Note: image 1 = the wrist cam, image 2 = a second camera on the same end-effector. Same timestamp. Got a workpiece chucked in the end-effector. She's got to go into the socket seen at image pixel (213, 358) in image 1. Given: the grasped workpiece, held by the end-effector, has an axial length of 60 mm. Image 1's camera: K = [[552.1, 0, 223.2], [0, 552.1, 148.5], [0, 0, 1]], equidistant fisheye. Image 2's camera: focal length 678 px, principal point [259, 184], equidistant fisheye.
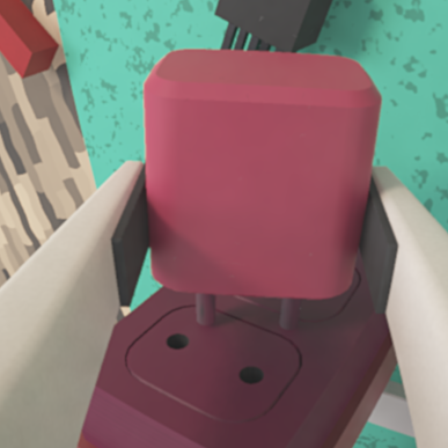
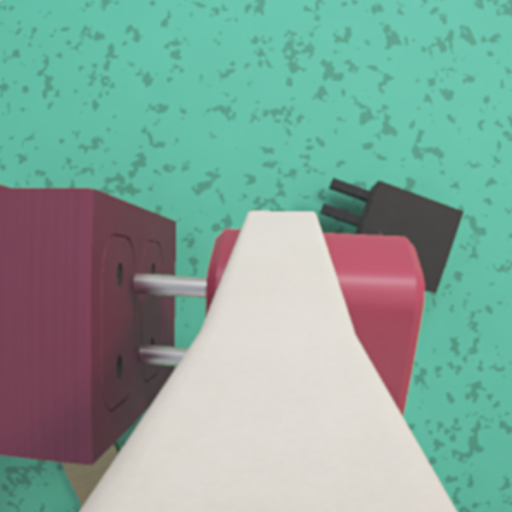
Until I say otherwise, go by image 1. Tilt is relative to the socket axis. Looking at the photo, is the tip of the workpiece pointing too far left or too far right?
It's pointing too far left.
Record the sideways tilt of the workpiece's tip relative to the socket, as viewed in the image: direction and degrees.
Left, 2°
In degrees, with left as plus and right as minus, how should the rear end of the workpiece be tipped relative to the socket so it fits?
+2°
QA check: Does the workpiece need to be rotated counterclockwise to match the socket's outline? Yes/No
No
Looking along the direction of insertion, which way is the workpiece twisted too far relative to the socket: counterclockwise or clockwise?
counterclockwise
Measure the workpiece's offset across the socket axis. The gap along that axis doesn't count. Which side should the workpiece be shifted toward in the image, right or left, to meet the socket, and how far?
Left, 8 mm
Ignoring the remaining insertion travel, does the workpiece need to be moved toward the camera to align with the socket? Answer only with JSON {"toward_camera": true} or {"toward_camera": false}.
{"toward_camera": true}
